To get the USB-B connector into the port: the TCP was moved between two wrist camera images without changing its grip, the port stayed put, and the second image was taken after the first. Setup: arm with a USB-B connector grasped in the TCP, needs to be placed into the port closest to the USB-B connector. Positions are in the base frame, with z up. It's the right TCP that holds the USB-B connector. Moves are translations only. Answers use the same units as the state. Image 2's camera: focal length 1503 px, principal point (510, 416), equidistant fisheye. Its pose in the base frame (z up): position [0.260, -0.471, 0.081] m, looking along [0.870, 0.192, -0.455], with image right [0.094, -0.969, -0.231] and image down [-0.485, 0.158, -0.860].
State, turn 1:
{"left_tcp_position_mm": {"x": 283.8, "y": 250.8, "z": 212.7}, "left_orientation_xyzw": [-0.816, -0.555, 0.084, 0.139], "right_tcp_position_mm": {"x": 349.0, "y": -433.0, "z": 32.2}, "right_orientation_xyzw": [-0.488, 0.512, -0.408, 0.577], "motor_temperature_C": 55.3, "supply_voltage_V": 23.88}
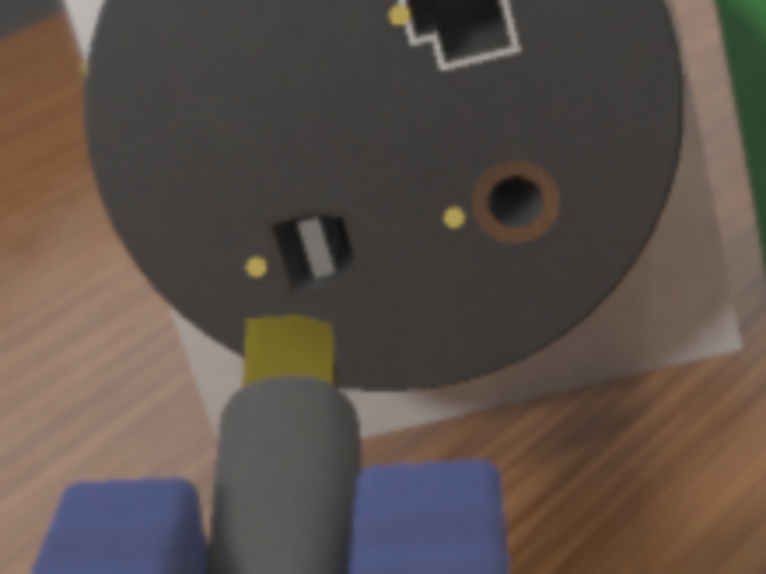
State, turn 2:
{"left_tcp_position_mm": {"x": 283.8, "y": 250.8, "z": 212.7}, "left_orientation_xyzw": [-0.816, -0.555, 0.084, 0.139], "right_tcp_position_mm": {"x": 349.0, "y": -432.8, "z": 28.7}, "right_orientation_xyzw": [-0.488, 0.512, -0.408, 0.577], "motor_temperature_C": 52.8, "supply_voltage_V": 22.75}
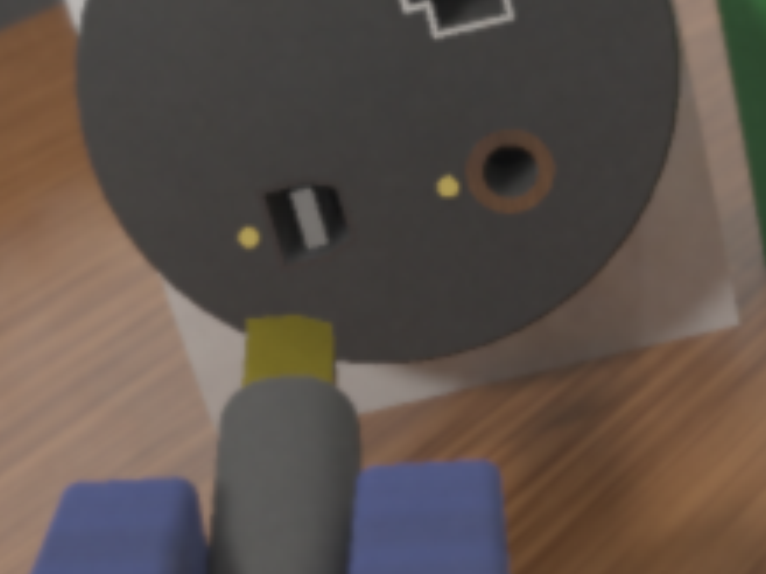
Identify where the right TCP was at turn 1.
{"x": 349.0, "y": -433.0, "z": 32.2}

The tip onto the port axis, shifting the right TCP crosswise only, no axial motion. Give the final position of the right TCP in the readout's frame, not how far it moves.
{"x": 349.0, "y": -432.8, "z": 31.2}

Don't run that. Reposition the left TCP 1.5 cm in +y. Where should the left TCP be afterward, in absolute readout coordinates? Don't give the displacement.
{"x": 283.8, "y": 265.8, "z": 212.7}
